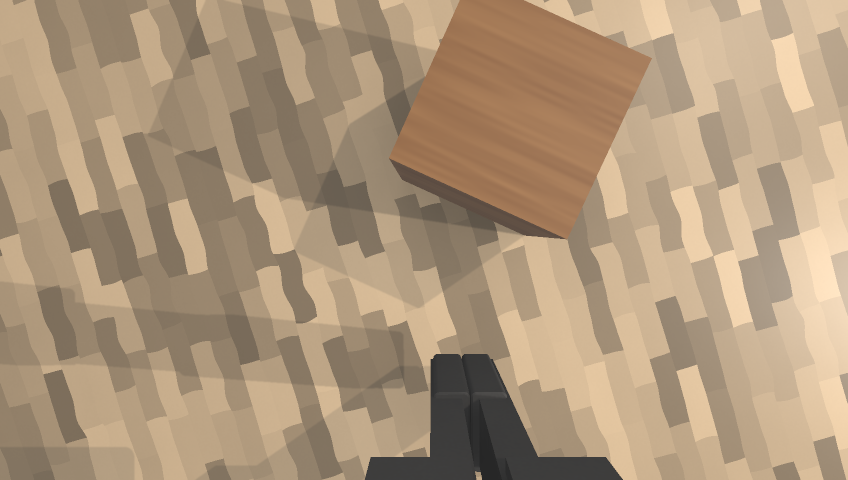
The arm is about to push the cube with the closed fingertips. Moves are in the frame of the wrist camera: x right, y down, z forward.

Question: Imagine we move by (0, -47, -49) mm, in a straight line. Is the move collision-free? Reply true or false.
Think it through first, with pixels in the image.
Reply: Path of the gripper's tip: (461, 384) to (479, 256)
Height above the table: 18 mm to 66 mm
Nothing is in the way.
Answer: true

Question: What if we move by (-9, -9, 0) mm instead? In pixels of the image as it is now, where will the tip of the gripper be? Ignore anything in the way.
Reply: (434, 357)

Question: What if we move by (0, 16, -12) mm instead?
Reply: (464, 447)
